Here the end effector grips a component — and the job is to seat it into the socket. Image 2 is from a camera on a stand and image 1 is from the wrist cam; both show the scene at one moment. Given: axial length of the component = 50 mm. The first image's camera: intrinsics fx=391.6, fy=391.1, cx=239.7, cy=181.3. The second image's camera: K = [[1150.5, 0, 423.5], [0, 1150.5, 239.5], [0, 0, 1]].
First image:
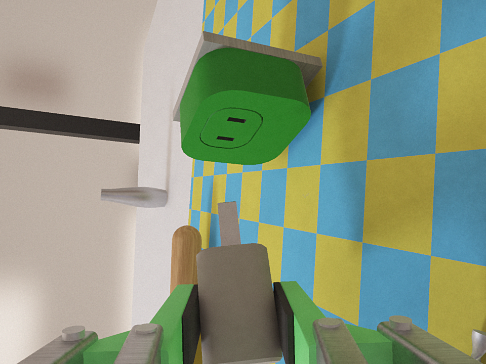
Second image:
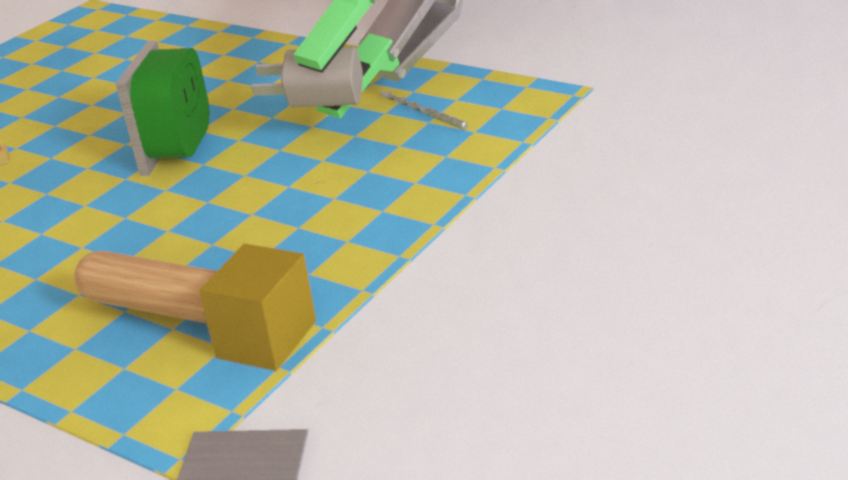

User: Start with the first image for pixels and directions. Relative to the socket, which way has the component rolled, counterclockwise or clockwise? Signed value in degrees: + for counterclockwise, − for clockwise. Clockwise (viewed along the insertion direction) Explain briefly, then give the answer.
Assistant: Across its tip, its midline runs from (218, 210) to (236, 208)
Matched to the socket, that would run from (218, 209) to (235, 210)
So it's rolled about 21° counterclockwise
Answer: 21
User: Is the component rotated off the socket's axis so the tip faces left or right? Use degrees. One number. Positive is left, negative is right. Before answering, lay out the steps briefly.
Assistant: Tip at (227, 209)
30 mm back along its center line: (236, 297)
If it were straight, that would be at (236, 297)
The difference has a component of 0.0 px right
At about 3.18 px/mm, that's 0.0 / 3.18 = 0.0 mm
Its rear end leans asin(0.0 / 30) = 0° that way
Answer: 0
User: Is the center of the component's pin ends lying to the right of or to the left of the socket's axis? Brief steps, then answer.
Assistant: Tip at (227, 209), socket at (230, 129)
Gap along the axis ≈ 33.6 mm
Pushed straight in, it lands at (219, 130)
Its miss has a component of 11.7 px left
Scale that way ≈ 2.57 px/mm
Offset = 11.7 / 2.57 = 4.6 mm
Answer: Left
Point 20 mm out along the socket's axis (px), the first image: (236, 174)
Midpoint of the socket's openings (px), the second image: (189, 89)
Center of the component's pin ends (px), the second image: (254, 80)
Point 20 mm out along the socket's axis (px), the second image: (229, 88)
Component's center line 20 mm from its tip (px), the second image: (295, 78)
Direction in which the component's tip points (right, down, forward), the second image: [-0.99, 0.02, 0.14]
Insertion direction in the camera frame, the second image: [-0.99, 0.02, 0.14]
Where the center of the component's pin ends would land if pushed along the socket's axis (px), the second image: (186, 83)
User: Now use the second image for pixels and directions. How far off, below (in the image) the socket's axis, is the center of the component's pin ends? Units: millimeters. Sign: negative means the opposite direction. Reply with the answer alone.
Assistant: -3.3
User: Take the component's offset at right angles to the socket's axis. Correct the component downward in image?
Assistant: Yes
